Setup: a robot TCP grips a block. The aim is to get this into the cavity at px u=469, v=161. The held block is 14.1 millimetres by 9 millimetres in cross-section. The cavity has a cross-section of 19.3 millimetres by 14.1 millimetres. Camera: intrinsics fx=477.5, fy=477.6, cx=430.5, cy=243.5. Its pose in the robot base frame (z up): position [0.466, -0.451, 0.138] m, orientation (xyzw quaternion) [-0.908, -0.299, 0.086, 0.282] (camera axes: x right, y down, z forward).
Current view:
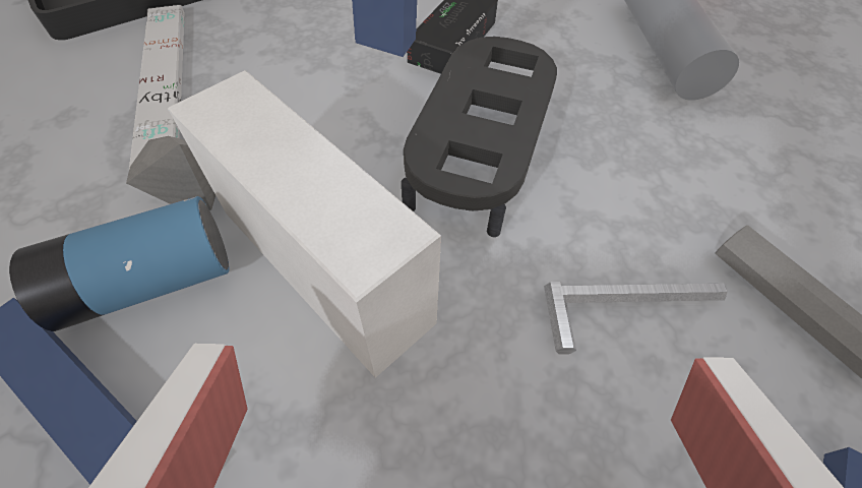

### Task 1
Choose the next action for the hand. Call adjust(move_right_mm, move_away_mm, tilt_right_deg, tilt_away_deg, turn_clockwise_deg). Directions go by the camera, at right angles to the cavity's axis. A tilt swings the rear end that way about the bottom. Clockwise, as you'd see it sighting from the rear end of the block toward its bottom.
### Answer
adjust(26.1, -6.8, -3, 1, -2)
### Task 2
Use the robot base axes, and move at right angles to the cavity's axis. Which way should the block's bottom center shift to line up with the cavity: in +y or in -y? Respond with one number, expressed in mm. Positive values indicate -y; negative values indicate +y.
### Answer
-9.6
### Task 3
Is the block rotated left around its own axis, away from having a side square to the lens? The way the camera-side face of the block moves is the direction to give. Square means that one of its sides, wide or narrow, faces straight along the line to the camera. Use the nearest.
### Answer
yes
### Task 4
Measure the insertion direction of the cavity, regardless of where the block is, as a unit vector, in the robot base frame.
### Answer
[0.00, 0.00, -1.00]
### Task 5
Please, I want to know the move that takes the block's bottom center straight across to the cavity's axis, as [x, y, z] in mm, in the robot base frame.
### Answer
[25.2, 9.6, 0.0]
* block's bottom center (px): (385, 41)
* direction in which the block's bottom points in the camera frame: [-0.06, 0.54, 0.84]
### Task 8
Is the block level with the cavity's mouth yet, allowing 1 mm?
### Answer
no
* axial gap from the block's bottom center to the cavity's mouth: 39.1 mm
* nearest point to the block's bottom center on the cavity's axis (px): (481, 58)
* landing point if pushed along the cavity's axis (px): (393, 145)
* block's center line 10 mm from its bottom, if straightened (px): (383, 6)
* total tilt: 3°
